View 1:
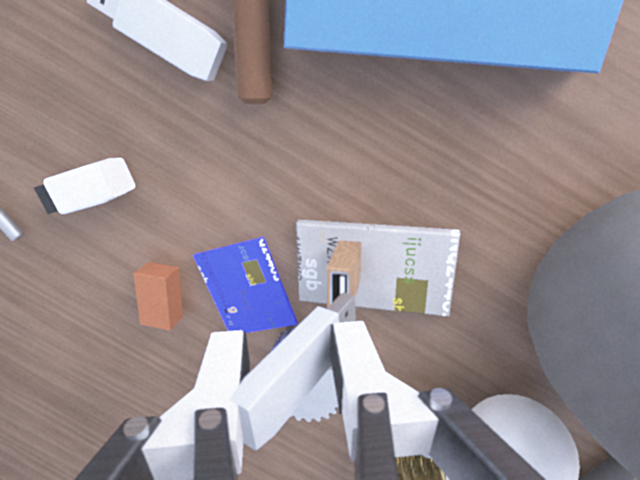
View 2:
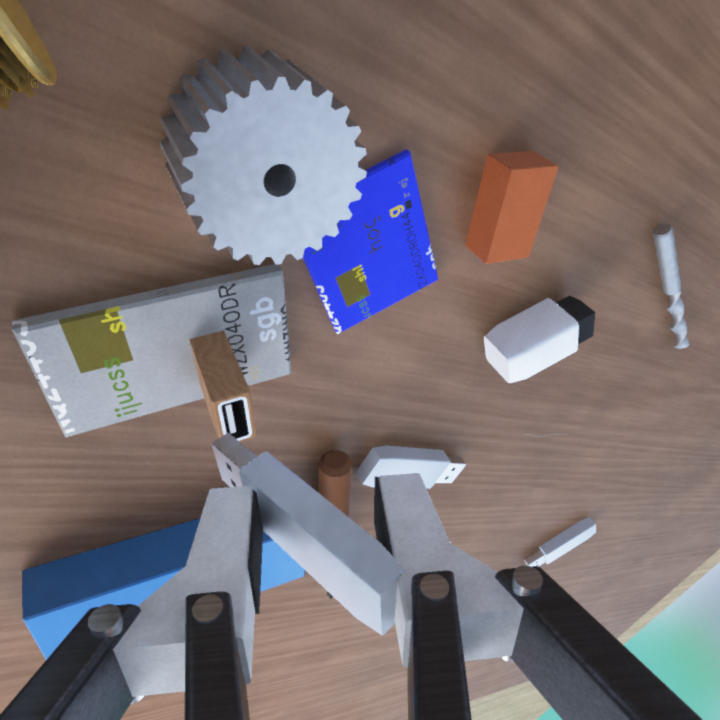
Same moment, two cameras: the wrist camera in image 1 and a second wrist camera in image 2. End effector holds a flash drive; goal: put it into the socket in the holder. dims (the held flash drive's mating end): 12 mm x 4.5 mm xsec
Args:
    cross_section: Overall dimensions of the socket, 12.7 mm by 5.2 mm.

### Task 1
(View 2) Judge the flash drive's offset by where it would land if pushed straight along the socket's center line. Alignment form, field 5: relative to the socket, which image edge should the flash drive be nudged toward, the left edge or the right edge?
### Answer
Right edge

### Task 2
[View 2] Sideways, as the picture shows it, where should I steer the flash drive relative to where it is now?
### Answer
Further right

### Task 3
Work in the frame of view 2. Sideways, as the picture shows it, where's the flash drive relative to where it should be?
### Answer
Too far left

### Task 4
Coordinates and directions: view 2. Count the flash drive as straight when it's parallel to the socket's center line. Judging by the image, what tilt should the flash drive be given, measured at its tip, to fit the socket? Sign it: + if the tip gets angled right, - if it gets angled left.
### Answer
22°

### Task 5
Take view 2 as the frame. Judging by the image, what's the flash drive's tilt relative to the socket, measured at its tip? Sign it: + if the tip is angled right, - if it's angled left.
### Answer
-22°

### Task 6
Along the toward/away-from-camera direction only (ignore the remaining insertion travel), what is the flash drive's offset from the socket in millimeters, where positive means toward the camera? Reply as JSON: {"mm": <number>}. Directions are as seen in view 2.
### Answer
{"mm": 1}

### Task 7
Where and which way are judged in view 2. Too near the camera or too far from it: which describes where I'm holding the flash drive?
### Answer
Too near the camera.

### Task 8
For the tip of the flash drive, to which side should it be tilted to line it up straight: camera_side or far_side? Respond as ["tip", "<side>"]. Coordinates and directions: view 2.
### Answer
["tip", "camera_side"]
